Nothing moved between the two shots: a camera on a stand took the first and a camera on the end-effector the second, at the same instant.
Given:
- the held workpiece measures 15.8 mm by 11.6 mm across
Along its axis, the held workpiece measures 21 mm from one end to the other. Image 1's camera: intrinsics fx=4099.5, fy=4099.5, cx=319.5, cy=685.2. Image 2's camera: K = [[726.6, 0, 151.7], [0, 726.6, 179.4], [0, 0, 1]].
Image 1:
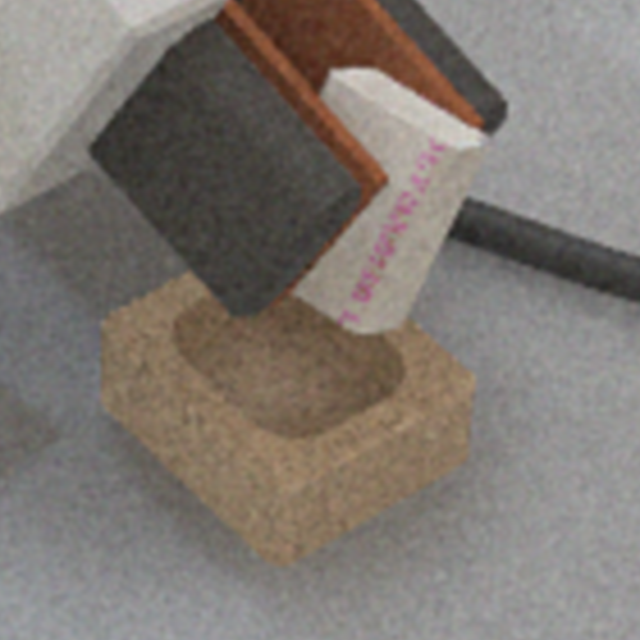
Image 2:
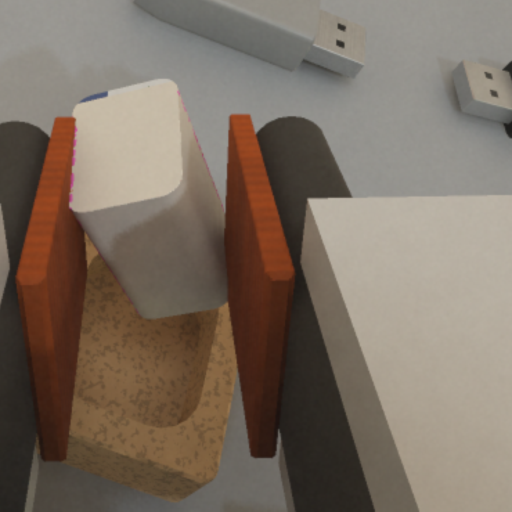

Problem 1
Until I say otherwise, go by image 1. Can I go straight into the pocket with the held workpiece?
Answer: Not yet. Swing the held workpiece's top 22 degrees left and 27 degrees closer to the camera, pivoting on its lower end. Turn it 16 degrees clockwise, as seen from its top. Shift the held workpiece 3.1 mm left and 3.5 mm farther from the camera. Then slide it straight in.
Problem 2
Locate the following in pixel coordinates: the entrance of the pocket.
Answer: (288, 350)
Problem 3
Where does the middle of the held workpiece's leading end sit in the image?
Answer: (322, 292)
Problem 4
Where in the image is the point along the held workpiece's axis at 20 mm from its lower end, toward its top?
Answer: (406, 120)
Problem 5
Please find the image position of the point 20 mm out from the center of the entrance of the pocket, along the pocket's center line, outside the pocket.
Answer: (296, 212)
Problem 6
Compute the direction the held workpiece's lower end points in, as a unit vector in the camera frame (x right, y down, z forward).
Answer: [-0.42, 0.83, 0.36]
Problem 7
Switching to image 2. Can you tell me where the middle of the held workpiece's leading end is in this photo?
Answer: (181, 256)
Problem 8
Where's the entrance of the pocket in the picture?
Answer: (142, 330)
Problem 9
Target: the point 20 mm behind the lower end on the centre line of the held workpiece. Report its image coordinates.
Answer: (128, 150)
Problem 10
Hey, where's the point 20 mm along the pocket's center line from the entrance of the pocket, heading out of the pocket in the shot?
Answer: (193, 258)
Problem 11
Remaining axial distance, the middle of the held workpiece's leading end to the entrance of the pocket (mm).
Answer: 12.4 mm
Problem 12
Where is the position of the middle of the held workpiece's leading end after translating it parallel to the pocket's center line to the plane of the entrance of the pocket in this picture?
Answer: (151, 299)
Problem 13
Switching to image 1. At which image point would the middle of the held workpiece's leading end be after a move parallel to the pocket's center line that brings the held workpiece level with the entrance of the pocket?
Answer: (316, 376)
